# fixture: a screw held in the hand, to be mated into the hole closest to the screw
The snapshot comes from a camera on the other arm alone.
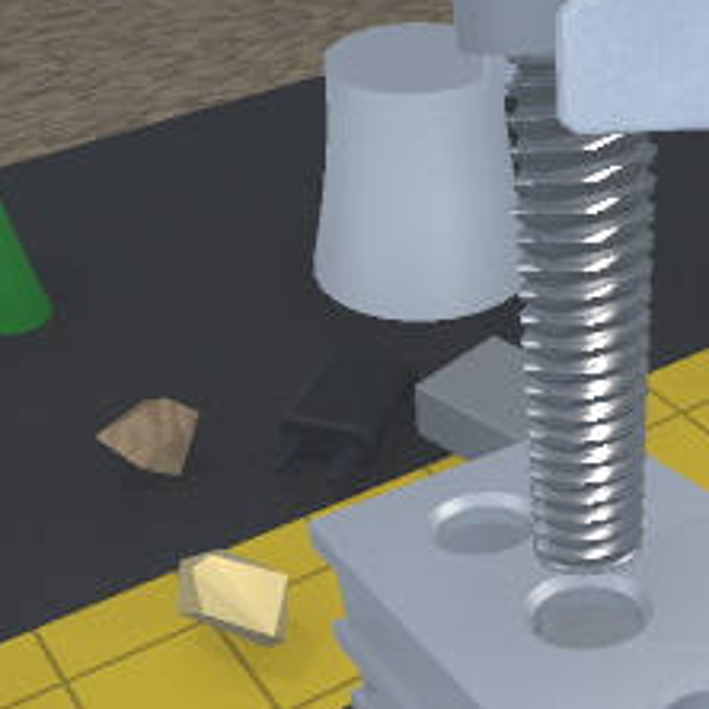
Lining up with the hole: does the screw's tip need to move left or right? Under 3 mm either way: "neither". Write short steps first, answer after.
Tip at x=587, y=549, hole at x=586, y=609
Gap along the axis ≈ 12.4 mm
Pushed straight in, it lands at x=587, y=609
Its miss has a component of 0.5 px right
Scale that way ≈ 5.28 px/mm
Offset = 0.5 / 5.28 = 0.1 mm
Answer: neither
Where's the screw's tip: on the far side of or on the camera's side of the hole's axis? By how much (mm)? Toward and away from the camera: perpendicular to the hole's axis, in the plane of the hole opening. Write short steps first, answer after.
Tip at x=587, y=549, hole at x=586, y=609
Gap along the axis ≈ 12.4 mm
Pushed straight in, it lands at x=587, y=609
Its miss has a component of 0.3 px towards the camera
Scale that way ≈ 3.12 px/mm
Offset = 0.3 / 3.12 = 0.1 mm
Answer: Camera's side, 0.1 mm
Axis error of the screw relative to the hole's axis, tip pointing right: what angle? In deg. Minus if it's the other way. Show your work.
Tip at x=587, y=549
50 mm back along its center line: x=583, y=205
If it were straight, that would be at x=591, y=209
The difference has a component of 7.6 px left
At about 7.39 px/mm, that's 7.6 / 7.39 = 1.0 mm
Its back end leans asin(1.0 / 50) = 1° that way, so its tip points right
Answer: 1
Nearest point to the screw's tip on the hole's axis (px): x=587, y=548
